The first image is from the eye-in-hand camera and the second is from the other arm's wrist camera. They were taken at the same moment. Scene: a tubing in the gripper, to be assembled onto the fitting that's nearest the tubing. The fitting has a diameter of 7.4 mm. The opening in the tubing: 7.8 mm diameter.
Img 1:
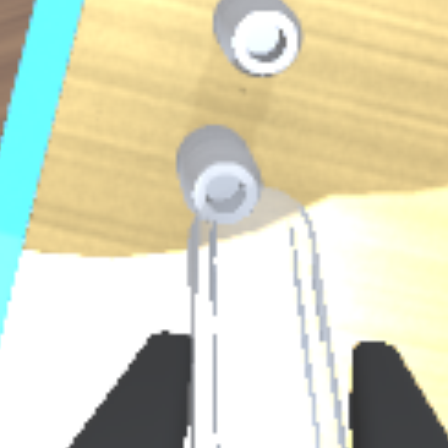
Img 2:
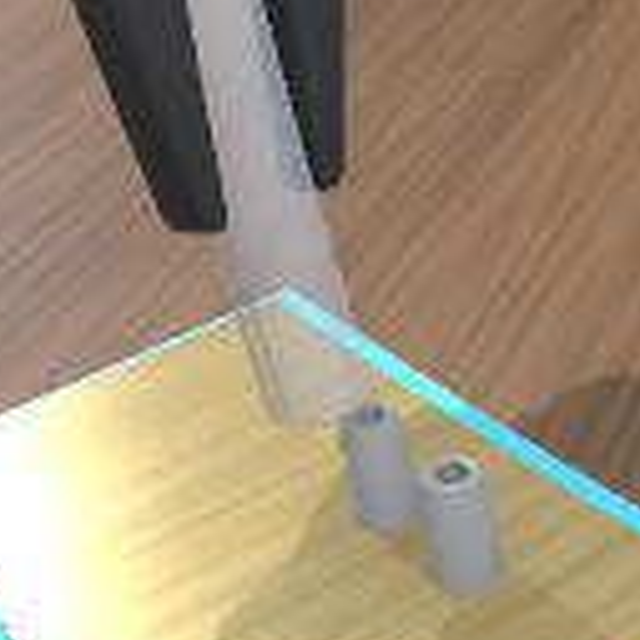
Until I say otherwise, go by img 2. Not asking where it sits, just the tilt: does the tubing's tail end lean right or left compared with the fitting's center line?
left
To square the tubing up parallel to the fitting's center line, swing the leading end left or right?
left
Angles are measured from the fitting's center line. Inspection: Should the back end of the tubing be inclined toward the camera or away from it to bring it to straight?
The back end should be inclined 12.3° toward the camera.
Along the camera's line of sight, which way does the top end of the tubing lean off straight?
Away from the camera
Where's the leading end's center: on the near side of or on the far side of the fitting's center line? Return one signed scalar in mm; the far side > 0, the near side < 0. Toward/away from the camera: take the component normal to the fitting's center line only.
1.6
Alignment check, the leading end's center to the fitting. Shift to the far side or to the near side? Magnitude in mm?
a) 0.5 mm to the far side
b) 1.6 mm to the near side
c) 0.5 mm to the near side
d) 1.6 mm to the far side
b
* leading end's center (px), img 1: [252, 240]
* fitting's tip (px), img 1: [225, 193]
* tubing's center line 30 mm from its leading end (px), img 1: [266, 432]
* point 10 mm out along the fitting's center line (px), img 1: [236, 222]
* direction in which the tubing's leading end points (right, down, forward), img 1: [-0.08, -0.33, 0.94]
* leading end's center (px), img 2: [322, 405]
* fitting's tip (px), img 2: [368, 416]
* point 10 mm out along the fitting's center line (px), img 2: [352, 335]
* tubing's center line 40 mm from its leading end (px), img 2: [211, 36]
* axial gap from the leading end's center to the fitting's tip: 1.4 mm
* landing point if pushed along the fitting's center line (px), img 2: [325, 416]
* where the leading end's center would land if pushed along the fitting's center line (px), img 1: [250, 236]
